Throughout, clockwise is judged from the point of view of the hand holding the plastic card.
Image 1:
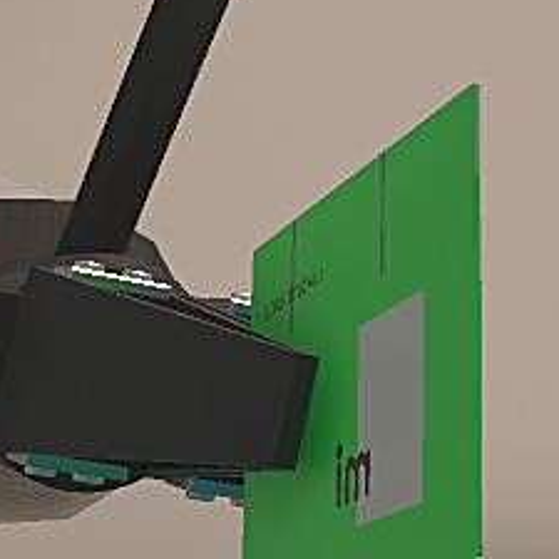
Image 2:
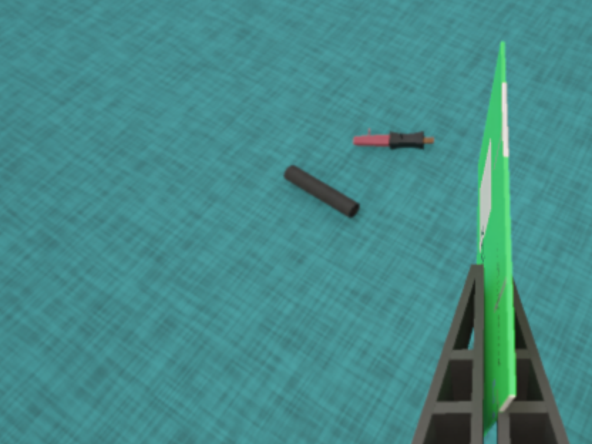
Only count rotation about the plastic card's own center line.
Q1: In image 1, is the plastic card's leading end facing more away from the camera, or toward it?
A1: Toward

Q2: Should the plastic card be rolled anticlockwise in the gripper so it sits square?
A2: Yes

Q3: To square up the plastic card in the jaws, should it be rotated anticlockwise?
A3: Yes
